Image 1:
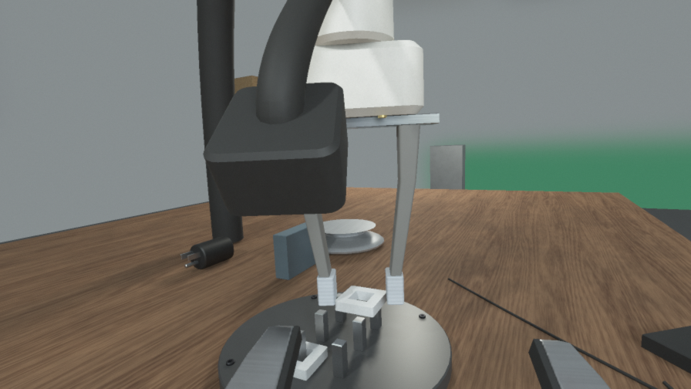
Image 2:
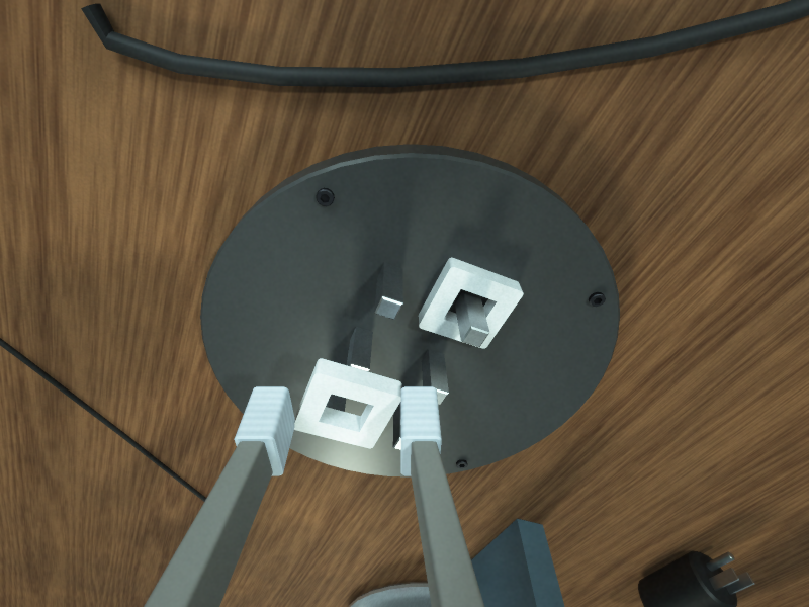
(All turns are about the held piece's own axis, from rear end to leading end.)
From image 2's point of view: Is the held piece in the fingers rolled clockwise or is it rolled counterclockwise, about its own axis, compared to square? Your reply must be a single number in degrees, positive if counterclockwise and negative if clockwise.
-22

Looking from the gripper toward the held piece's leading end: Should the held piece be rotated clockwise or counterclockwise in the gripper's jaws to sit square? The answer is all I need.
Counterclockwise

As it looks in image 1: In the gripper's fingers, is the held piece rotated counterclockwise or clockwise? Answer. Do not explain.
Clockwise

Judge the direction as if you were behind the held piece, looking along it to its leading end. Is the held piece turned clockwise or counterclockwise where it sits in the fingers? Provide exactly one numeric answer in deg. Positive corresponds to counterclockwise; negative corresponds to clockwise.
-22
